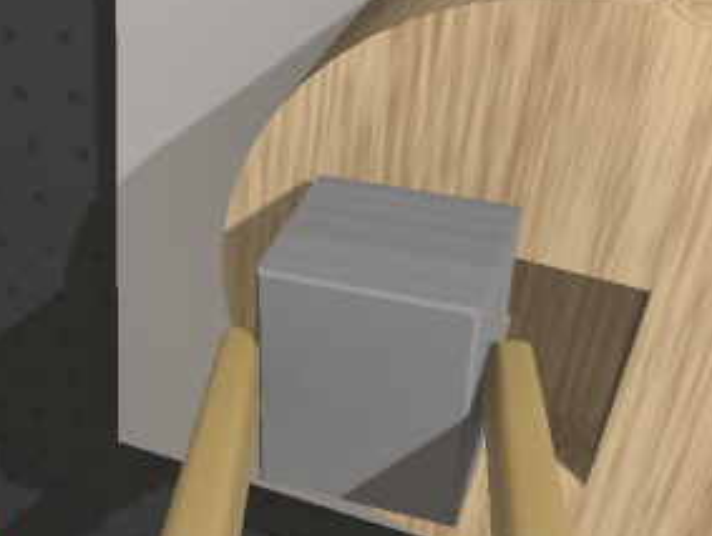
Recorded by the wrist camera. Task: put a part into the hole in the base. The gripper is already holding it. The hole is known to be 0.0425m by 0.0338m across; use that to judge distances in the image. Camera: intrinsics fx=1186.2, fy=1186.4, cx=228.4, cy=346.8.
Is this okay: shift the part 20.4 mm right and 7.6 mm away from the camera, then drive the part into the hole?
Not yet. Twist the part 5° clockwise, as seen from its back end. Then make that move, and guide it straight in.
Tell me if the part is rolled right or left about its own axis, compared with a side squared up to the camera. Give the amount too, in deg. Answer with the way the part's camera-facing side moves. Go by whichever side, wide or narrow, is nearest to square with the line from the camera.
17° left
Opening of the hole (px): [514, 368]
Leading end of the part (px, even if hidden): [410, 296]
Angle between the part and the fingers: 14°
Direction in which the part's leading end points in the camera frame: [0.37, -0.56, 0.74]
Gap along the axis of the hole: 1.7 mm
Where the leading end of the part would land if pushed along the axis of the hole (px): [413, 290]
